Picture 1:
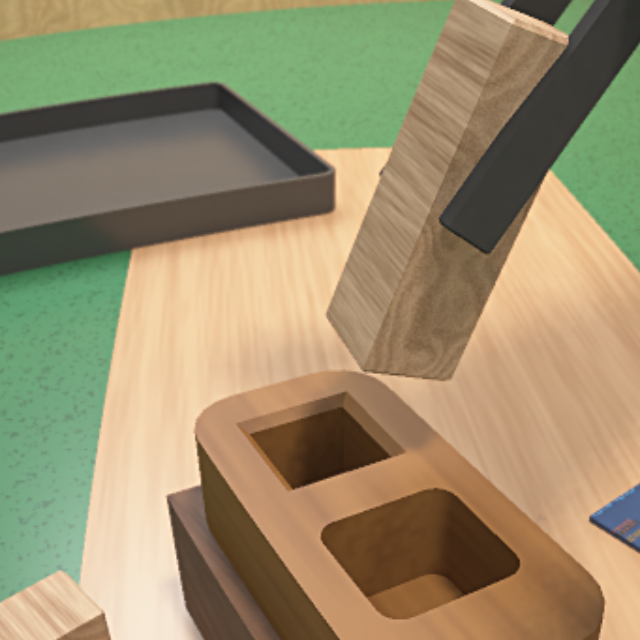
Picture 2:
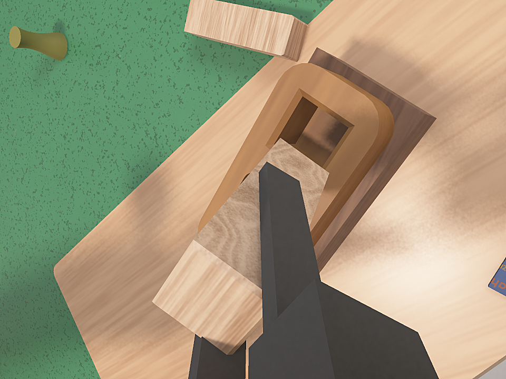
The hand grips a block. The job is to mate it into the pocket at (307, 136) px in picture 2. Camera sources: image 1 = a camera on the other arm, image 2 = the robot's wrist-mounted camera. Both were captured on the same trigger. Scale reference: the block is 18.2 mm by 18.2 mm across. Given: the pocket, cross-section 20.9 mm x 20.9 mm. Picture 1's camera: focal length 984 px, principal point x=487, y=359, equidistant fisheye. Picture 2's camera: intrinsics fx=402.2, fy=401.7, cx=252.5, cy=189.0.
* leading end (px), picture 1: x=385, y=351
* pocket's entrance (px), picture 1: x=319, y=437
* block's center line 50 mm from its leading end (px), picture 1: x=497, y=95
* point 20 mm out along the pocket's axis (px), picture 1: x=316, y=347
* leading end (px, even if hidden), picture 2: x=288, y=176
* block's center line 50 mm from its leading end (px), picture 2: x=235, y=263
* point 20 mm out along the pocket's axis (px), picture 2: x=281, y=135
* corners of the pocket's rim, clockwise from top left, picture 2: x=300, y=95, x=346, y=127, x=313, y=176, x=271, y=144
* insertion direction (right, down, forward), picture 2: [0.51, -0.10, 0.85]
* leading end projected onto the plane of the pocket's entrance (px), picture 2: x=314, y=171
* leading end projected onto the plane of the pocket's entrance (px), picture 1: x=384, y=447
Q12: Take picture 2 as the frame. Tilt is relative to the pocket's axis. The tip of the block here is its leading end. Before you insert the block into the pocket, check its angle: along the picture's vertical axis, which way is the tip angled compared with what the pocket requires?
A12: Up
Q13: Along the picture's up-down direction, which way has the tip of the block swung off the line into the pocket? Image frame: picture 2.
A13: Upward
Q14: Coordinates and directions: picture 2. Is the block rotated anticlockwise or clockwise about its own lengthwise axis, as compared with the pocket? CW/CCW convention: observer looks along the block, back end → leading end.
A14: clockwise
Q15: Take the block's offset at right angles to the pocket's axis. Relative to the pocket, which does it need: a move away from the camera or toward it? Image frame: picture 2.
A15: away
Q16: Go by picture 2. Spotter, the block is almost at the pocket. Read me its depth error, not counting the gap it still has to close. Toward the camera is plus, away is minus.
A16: +2.0 mm
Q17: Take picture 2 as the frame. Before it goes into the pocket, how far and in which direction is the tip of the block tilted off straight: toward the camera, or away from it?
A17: 12° away from the camera
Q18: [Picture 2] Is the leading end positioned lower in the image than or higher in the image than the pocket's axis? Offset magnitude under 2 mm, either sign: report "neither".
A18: lower
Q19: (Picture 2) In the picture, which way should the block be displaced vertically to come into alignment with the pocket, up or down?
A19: Up
